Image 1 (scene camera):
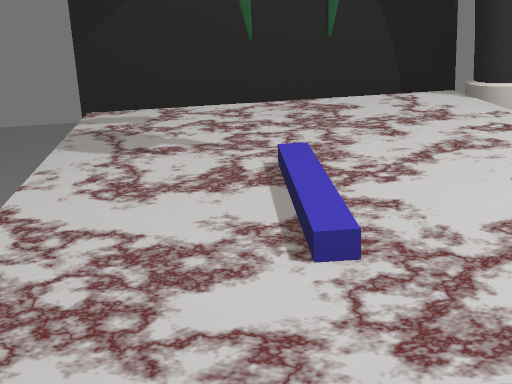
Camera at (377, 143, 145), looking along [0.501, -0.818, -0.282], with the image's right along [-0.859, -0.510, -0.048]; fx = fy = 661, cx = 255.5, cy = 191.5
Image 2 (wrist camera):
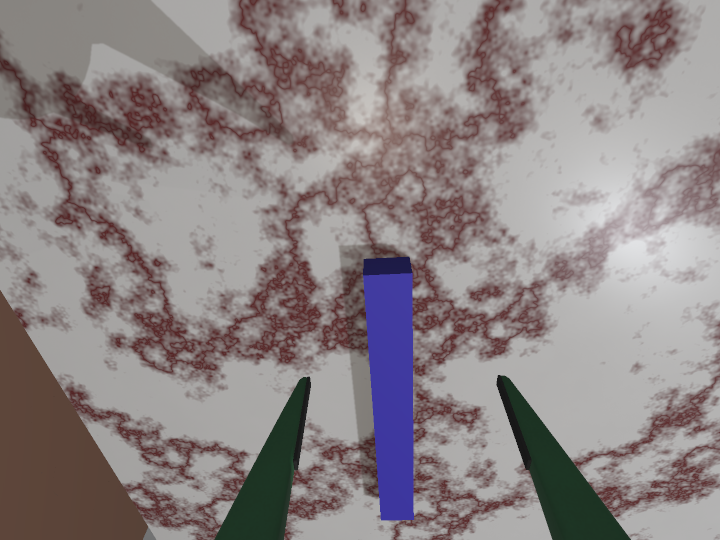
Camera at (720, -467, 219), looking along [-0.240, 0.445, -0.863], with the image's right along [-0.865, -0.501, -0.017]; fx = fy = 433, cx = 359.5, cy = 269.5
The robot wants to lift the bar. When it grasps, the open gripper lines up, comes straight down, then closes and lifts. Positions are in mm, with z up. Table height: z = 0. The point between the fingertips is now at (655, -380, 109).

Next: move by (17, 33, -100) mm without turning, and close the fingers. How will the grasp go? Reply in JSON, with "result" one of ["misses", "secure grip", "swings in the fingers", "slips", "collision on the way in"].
{"result": "collision on the way in"}
